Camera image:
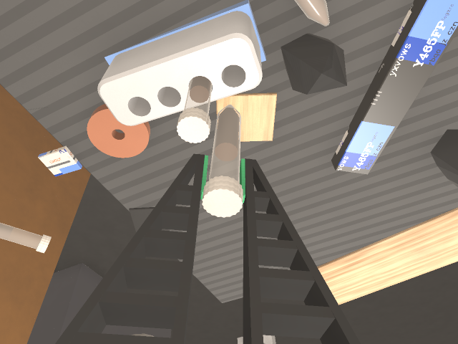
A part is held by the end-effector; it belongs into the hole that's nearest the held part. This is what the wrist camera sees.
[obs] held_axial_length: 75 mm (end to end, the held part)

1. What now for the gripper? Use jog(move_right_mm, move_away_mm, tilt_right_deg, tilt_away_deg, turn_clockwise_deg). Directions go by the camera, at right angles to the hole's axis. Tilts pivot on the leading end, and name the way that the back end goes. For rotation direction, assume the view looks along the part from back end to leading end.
jog(1.4, -12.4, 1, 2, 0)
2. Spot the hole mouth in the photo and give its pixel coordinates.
(233, 76)
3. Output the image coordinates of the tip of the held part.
(229, 107)
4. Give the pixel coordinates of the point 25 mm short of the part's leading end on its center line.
(227, 132)
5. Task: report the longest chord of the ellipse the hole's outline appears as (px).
25
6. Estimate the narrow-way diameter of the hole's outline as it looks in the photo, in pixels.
22
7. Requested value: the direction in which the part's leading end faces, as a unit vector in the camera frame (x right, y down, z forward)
[0.04, -0.65, 0.76]
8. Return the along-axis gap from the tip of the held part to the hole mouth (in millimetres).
12.2
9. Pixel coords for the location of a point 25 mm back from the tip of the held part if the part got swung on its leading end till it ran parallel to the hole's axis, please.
(228, 133)
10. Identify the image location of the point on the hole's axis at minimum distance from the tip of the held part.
(233, 87)
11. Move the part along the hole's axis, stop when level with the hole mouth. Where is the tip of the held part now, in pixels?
(230, 95)
